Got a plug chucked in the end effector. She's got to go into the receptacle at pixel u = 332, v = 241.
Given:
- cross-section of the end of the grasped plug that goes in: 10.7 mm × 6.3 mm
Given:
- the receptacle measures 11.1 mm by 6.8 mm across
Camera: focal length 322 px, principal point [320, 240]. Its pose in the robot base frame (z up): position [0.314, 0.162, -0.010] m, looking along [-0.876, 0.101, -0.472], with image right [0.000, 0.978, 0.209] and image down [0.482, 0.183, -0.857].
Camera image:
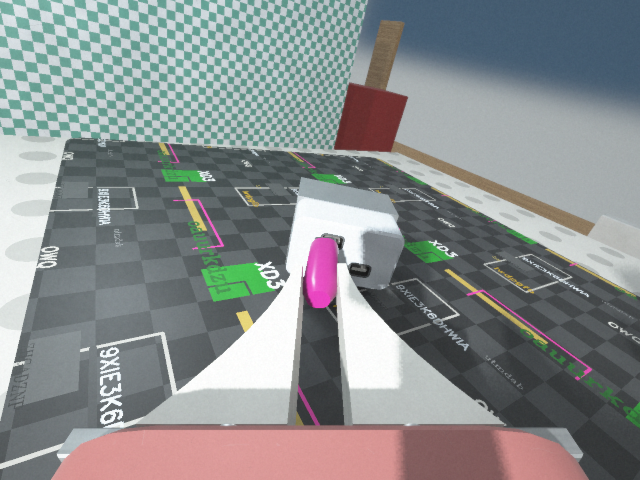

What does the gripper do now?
Swing the plug's rear end 3.6° to the right and 3.2° away from the viewer, pivoting on its tip. Roll it 12.1° clockwise, as seen from its rear end. Shift the plug 4 mm to the right and 5 mm away from the viewer. Then slide it straight in.
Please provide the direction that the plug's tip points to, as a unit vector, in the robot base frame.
[-1.00, 0.07, -0.04]
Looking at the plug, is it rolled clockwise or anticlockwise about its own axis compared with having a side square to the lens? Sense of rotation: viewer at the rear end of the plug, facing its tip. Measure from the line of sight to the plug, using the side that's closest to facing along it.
Anticlockwise
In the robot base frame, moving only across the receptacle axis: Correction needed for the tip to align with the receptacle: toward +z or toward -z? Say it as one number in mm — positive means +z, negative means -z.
-4
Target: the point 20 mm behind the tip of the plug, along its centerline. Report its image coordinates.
[322, 262]
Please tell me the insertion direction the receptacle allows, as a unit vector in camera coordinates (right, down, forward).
[0.00, -0.48, 0.88]
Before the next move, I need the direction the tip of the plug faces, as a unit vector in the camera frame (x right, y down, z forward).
[0.07, -0.43, 0.90]
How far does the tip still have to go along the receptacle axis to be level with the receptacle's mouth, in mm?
9 mm
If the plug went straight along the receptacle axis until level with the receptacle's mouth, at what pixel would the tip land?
[324, 234]
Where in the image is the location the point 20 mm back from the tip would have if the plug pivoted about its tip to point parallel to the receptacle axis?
[325, 264]
